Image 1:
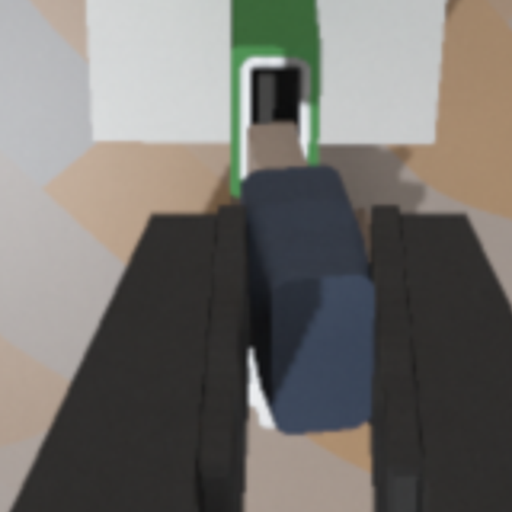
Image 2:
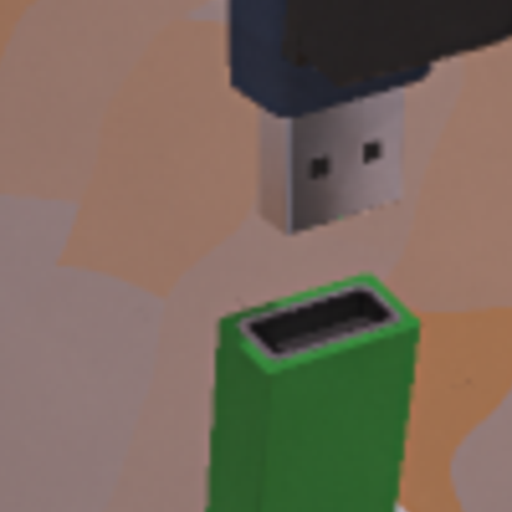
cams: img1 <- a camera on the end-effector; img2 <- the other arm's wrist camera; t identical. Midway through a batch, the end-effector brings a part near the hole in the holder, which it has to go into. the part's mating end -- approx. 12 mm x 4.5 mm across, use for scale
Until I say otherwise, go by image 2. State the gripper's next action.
Swing the part's tail end 5 degrees to the right and 5 degrees nearer to the camera, pivoting on its tip. Move the part 1 mm further from the camera. Then push it straight in.
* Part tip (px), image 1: x=271, y=181
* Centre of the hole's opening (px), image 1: x=274, y=123
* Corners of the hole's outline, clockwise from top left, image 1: x=249, y=64, x=302, y=65, x=299, y=180, x=248, y=180
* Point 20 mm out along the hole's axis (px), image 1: x=279, y=226
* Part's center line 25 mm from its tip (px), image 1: x=314, y=327
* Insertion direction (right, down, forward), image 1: [-0.03, -0.57, 0.82]
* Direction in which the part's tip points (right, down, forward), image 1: [-0.15, -0.56, 0.82]
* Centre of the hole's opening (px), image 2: x=320, y=321
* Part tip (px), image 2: x=331, y=208
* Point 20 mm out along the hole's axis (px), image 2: x=339, y=130
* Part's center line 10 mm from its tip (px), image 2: x=331, y=103
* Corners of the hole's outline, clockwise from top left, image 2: x=244, y=324, x=364, y=287, x=395, y=318, x=274, y=356
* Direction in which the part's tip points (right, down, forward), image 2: [0.00, 0.81, 0.58]
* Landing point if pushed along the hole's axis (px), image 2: x=319, y=326
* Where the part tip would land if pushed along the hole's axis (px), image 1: x=268, y=119
